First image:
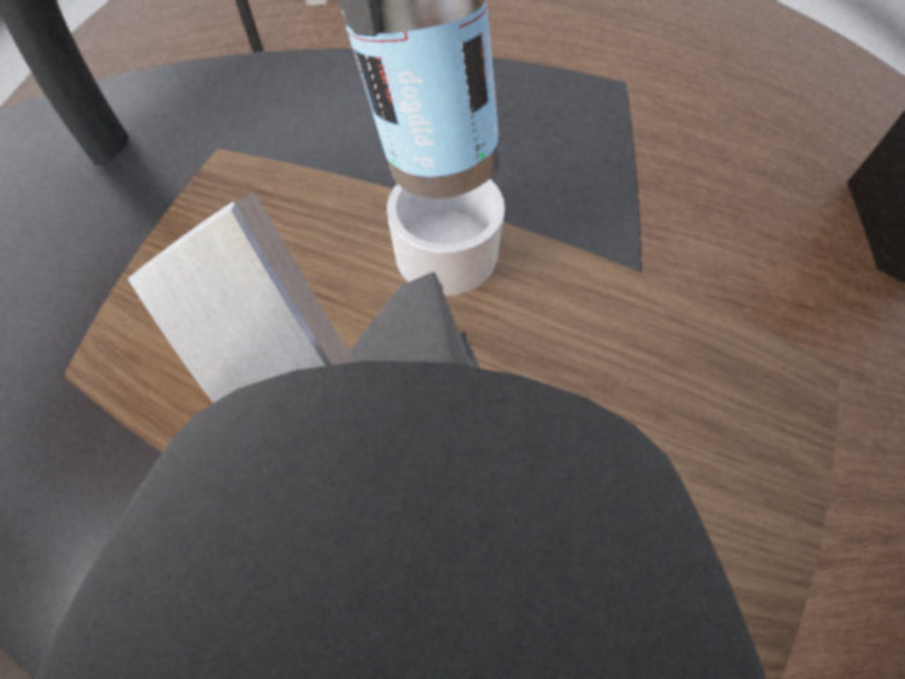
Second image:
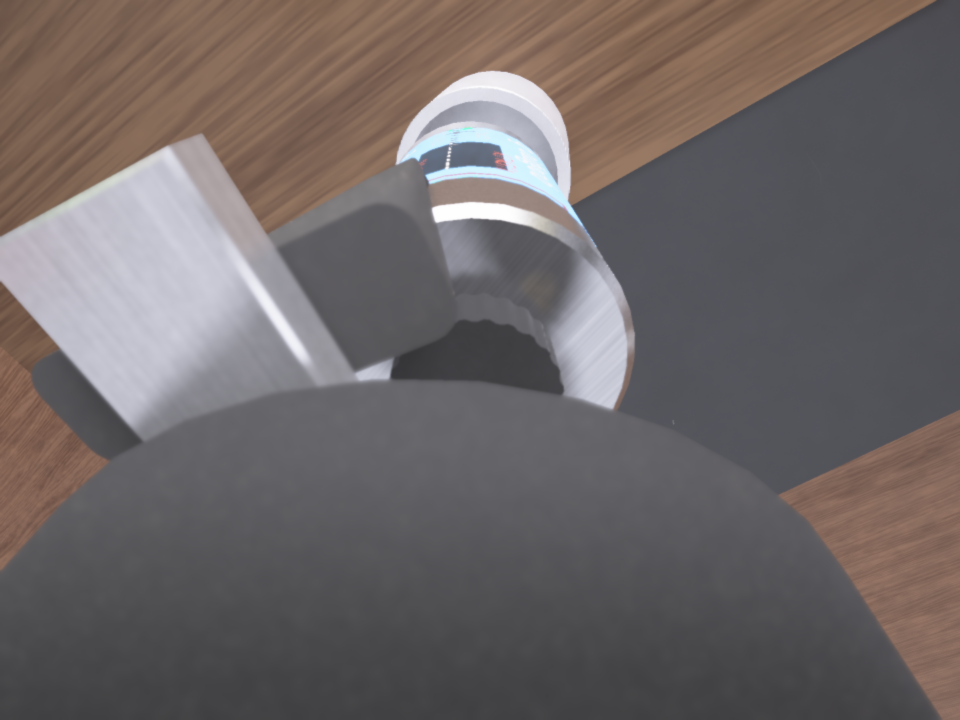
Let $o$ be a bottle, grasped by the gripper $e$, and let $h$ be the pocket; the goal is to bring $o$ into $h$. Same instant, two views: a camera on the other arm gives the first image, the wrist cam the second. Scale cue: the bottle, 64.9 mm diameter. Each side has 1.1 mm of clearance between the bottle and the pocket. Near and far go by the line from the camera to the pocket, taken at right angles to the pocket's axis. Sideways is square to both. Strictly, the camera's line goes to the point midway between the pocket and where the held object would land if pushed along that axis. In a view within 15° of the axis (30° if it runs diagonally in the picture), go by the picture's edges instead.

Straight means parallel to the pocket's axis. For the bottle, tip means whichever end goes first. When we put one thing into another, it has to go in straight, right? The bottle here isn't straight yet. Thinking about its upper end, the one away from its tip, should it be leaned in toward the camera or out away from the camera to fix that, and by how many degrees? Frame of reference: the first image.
In toward the camera, 4 degrees.

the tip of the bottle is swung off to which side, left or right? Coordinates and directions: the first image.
right

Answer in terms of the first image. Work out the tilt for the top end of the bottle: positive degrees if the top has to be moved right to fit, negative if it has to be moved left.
+7°

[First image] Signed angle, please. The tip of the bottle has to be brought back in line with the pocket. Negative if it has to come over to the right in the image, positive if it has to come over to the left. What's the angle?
7°
